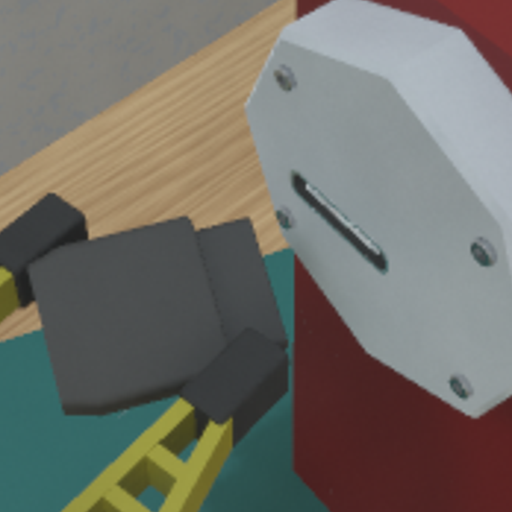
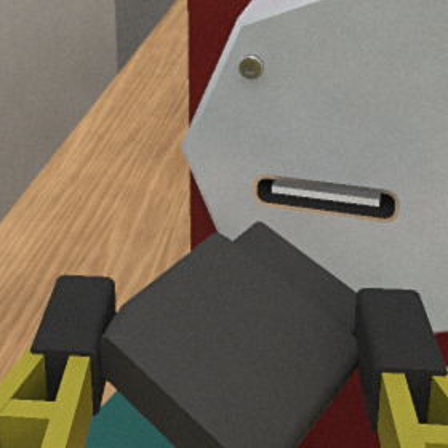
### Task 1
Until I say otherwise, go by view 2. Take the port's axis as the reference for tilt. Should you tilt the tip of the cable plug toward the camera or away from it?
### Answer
away
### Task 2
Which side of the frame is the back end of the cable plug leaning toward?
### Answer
Left
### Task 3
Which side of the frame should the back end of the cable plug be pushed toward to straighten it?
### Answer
Right
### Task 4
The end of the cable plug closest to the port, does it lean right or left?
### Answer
It leans right.
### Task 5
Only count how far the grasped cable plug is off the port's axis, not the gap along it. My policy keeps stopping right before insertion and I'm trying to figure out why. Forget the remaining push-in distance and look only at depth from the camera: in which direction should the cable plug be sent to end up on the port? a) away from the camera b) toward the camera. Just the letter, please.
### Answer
b
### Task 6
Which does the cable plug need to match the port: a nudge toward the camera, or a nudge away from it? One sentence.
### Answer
It needs a nudge toward the camera.
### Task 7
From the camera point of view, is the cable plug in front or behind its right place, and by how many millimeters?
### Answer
Behind, 5.4 mm
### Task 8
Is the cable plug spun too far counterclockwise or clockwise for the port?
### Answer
Clockwise
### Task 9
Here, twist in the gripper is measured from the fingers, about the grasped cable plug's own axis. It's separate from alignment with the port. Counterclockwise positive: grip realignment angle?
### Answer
+19°
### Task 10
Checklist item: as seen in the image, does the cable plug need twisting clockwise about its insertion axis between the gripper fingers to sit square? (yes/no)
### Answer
No
